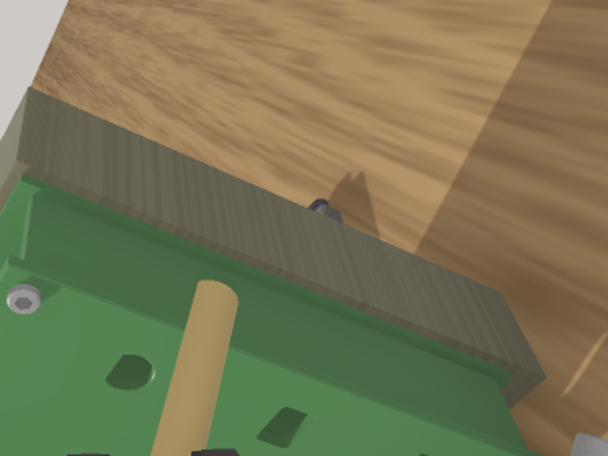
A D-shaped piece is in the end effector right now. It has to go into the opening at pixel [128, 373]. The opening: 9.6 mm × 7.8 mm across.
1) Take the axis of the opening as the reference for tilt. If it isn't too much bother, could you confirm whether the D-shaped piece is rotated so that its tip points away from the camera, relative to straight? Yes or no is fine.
No

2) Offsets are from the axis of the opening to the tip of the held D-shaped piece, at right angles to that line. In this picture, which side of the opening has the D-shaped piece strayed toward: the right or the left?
It has strayed toward the right.

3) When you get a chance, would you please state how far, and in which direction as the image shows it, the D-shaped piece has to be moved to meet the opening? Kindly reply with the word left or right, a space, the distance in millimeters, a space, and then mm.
left 16 mm

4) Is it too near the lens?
Yes

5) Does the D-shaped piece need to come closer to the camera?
No.

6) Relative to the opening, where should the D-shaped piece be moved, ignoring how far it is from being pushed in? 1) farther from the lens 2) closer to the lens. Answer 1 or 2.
1

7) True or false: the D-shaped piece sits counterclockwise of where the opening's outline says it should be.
True.

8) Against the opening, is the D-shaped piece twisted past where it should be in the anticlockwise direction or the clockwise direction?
anticlockwise

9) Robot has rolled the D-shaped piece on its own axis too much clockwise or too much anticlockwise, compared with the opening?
anticlockwise

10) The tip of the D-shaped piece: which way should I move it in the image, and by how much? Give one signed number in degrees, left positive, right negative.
16°

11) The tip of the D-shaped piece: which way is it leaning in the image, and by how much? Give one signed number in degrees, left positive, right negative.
-16°
